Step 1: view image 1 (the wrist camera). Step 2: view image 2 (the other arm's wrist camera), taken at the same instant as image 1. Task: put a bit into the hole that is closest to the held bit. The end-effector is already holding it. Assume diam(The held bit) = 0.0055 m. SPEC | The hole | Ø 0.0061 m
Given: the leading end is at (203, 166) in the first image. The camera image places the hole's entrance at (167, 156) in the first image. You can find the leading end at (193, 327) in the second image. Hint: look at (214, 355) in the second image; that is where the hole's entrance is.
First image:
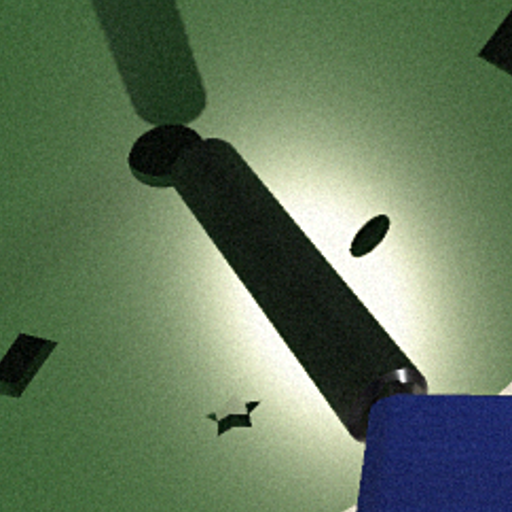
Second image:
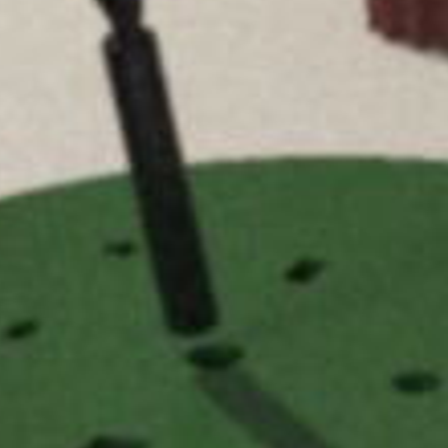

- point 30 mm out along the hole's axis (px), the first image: (276, 421)
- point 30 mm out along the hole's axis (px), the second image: (188, 60)
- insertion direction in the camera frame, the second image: [0.03, 0.83, 0.56]
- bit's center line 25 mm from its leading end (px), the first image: (350, 357)
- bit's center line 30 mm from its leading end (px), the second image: (127, 38)
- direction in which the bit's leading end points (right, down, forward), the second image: [0.15, 0.78, 0.61]
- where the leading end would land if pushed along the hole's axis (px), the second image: (197, 362)
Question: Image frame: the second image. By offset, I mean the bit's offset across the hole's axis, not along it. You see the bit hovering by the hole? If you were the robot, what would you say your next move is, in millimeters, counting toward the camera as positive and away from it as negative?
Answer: -1 mm
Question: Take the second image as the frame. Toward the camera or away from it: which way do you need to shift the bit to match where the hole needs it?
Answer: Away
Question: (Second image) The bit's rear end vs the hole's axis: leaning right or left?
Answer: left
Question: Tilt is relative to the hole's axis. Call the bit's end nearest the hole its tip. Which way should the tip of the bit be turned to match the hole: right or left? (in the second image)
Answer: Left
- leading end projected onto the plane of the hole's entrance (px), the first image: (191, 140)
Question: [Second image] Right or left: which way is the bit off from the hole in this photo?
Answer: It's off to the left.
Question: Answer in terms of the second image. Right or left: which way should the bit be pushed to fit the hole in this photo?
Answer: It should be pushed to the right.
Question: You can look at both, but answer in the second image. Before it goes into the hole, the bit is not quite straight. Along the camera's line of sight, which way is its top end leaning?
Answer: Toward the camera
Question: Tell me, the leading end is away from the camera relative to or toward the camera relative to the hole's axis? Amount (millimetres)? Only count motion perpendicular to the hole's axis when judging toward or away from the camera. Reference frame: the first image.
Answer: toward, 1 mm
